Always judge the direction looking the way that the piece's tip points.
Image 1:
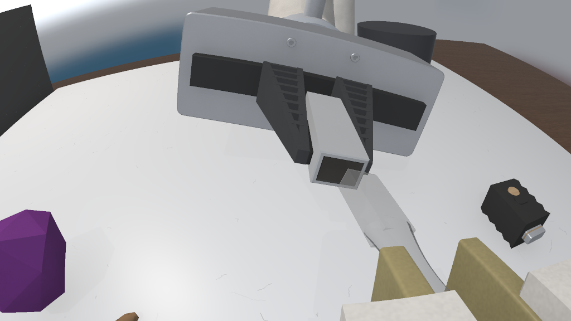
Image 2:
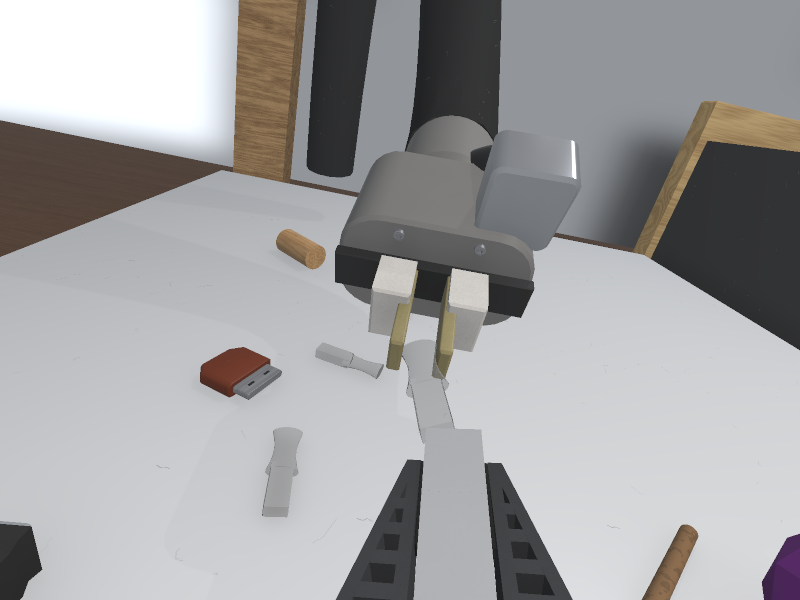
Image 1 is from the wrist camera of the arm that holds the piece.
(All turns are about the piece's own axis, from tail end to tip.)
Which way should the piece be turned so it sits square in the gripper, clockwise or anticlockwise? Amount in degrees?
Anticlockwise, 22°
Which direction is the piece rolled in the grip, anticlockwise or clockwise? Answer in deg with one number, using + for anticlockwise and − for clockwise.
-22
